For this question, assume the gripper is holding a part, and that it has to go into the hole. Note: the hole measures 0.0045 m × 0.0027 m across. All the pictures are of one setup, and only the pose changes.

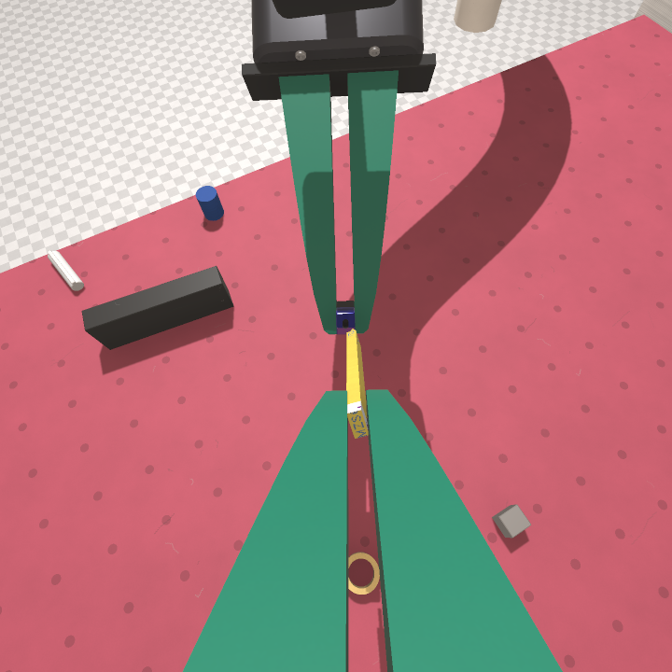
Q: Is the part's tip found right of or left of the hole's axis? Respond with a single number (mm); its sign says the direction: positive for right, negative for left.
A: +3.5

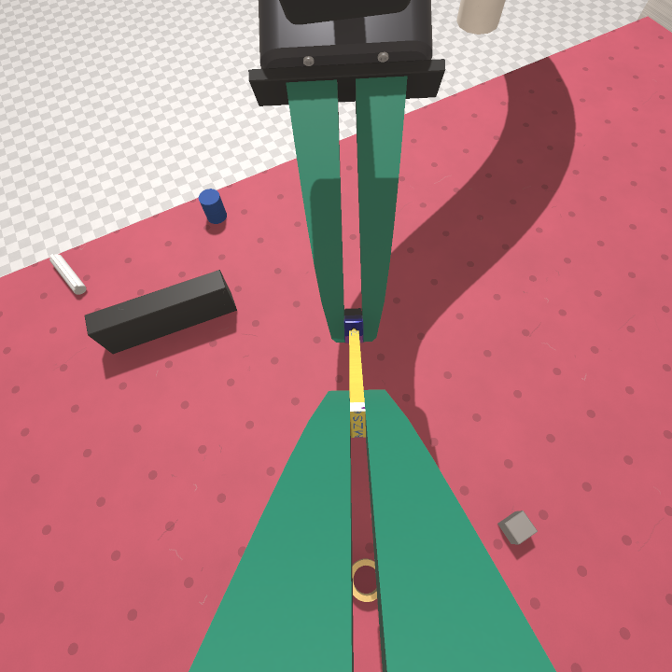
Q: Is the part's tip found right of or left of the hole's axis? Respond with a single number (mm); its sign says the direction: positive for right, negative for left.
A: 0.0

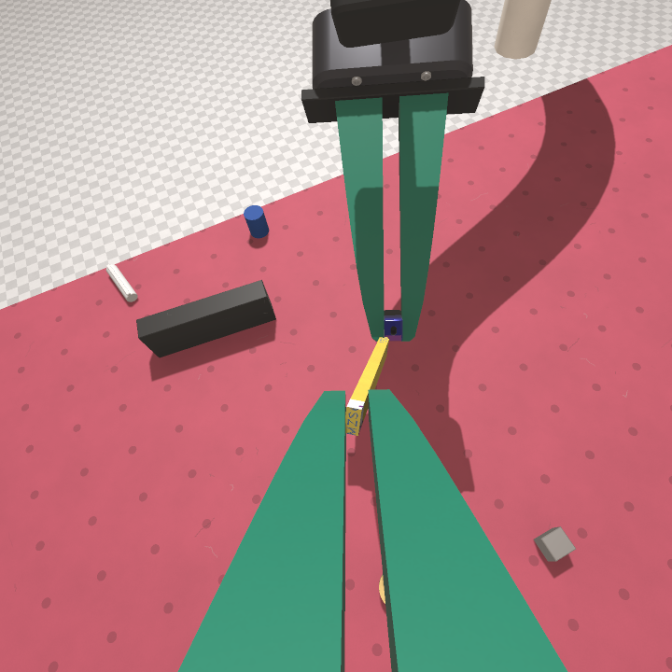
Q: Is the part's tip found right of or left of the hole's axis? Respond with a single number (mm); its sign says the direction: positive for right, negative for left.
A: -3.8

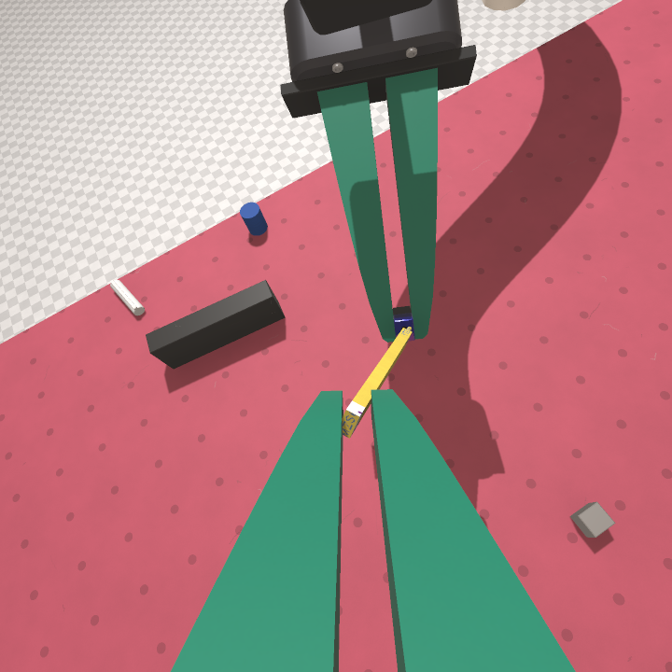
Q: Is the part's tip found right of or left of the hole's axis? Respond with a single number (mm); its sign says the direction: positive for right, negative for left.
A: +1.8

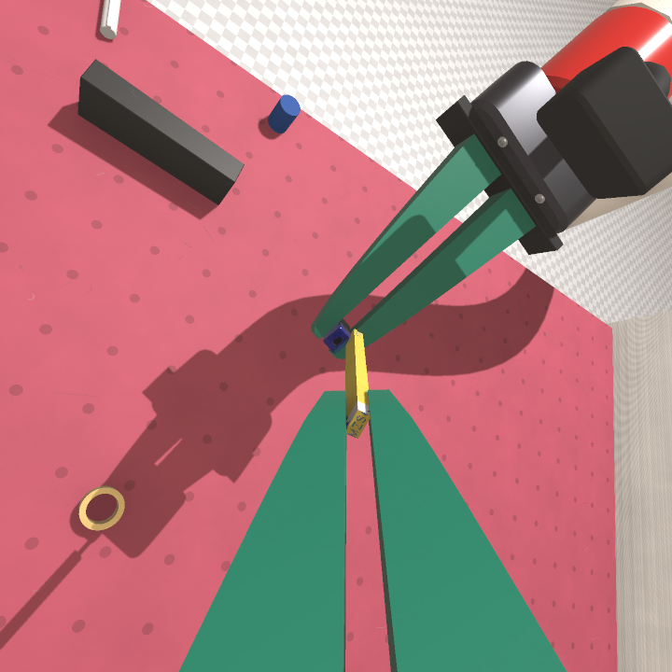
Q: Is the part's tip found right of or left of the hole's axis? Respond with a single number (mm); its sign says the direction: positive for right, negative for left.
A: +7.8

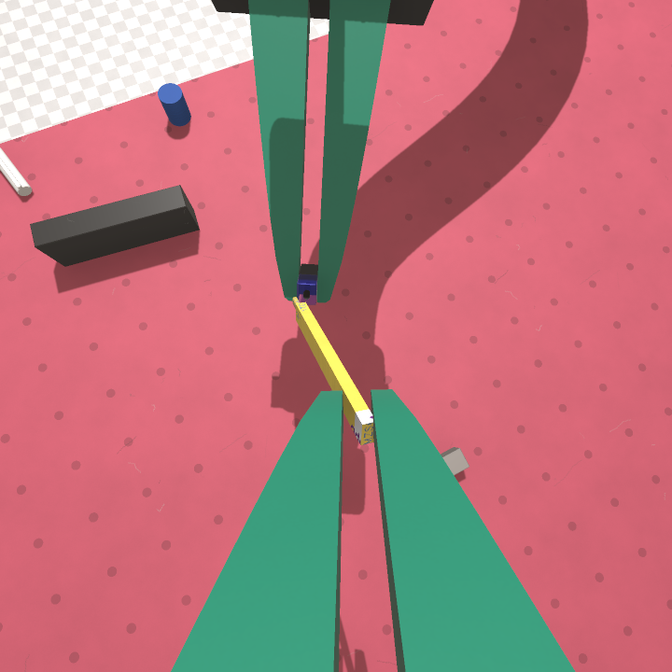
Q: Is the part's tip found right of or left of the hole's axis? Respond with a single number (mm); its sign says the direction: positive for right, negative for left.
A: -4.5

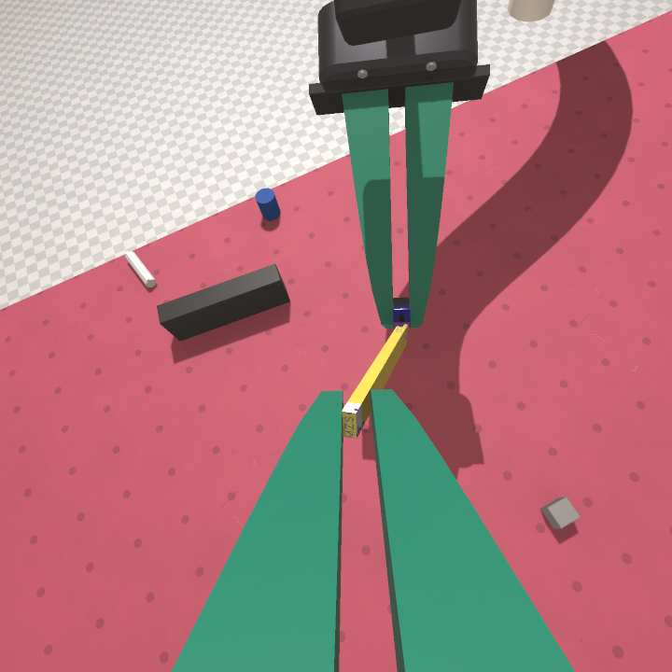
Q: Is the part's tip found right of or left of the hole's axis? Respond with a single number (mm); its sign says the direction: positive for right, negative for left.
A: +1.5
